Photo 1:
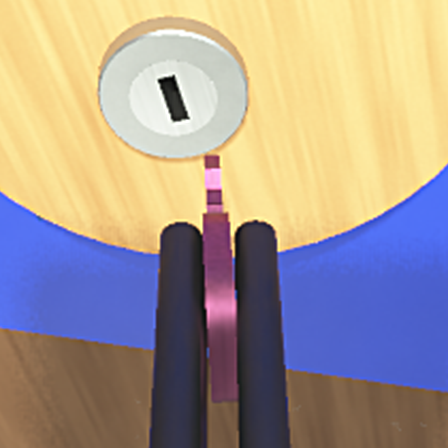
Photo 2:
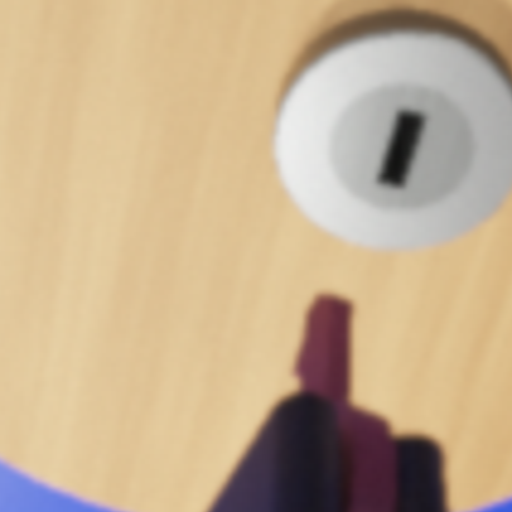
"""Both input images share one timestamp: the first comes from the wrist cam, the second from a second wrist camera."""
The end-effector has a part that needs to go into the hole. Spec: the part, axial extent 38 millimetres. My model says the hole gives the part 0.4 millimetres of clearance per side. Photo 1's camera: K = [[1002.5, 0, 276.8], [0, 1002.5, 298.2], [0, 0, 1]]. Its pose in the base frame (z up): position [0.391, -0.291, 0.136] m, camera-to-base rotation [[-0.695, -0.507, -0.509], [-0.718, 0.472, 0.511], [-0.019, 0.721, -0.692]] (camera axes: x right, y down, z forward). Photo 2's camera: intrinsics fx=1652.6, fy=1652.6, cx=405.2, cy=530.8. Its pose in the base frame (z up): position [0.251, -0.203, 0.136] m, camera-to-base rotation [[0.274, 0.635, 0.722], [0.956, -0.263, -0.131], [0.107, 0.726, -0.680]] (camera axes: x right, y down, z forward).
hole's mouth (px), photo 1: (173, 99)
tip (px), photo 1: (211, 161)
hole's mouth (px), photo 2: (401, 149)
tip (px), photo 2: (322, 306)
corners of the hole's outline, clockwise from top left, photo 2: (398, 107), (428, 113), (403, 189), (374, 183)
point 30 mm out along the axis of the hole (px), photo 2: (412, 357)
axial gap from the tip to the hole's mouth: 22 mm
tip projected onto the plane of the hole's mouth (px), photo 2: (323, 160)
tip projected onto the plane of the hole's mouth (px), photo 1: (210, 74)
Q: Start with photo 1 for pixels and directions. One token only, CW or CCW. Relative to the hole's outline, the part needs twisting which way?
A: CCW
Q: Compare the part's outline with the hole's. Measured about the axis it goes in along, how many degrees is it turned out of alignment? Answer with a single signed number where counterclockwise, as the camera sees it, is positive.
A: -13 degrees
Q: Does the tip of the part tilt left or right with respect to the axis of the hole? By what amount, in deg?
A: 1° left
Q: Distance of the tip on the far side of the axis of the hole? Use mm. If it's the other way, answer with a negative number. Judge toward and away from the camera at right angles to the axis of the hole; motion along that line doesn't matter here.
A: -5
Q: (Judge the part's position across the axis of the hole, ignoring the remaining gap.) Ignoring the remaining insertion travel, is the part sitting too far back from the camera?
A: No.
